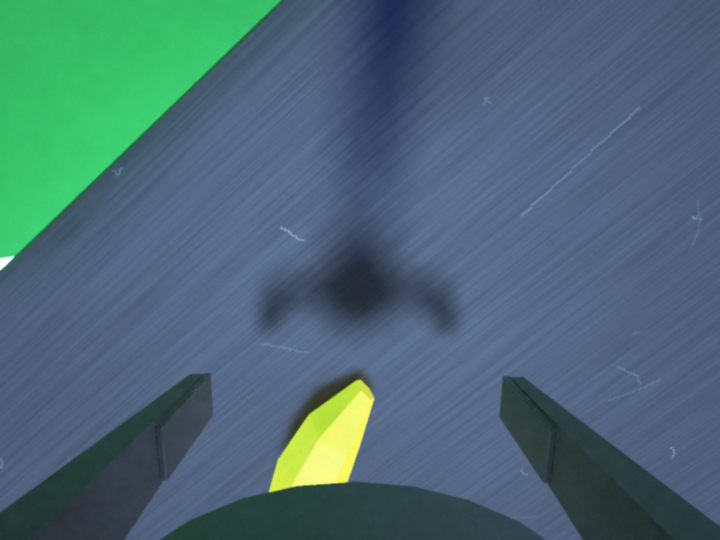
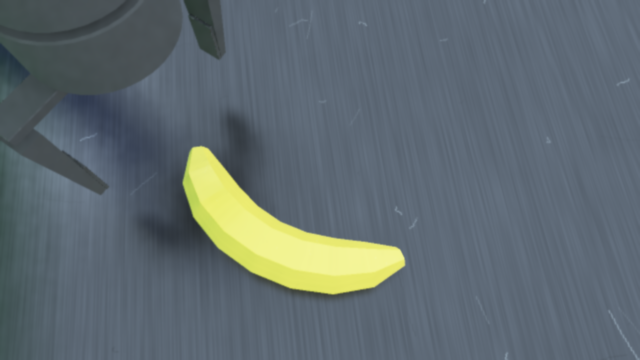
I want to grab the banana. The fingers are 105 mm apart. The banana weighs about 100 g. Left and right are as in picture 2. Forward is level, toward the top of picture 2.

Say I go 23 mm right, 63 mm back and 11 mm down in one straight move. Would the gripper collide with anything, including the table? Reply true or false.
false
